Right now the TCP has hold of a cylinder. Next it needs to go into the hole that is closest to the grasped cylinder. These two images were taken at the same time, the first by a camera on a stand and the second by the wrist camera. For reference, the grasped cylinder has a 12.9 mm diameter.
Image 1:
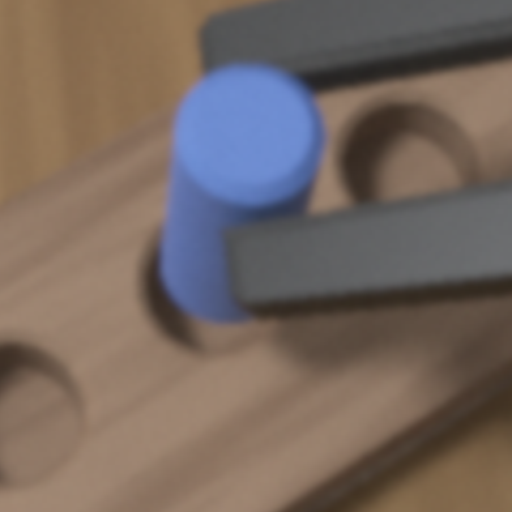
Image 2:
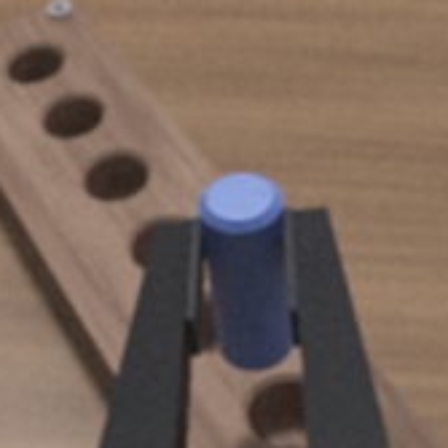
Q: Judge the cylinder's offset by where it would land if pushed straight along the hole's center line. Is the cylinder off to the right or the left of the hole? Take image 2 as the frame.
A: It's off to the left.
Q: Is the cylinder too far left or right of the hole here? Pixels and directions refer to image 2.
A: left
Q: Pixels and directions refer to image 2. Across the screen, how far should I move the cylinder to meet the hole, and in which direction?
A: 3.7 mm to the right
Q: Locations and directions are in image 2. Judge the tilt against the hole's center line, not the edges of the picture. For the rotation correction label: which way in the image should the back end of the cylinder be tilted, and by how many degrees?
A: Left, 2°
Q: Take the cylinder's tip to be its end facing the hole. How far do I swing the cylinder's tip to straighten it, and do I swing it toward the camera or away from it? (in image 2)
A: 2°, away from the camera
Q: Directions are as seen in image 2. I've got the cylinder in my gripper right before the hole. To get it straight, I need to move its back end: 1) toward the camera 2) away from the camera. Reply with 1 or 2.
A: 1
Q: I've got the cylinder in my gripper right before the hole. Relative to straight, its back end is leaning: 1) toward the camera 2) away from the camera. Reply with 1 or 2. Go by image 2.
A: 2
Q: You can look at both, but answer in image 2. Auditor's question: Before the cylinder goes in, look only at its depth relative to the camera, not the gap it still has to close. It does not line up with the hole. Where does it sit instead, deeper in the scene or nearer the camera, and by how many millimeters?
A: Deeper in the scene, 1.4 mm
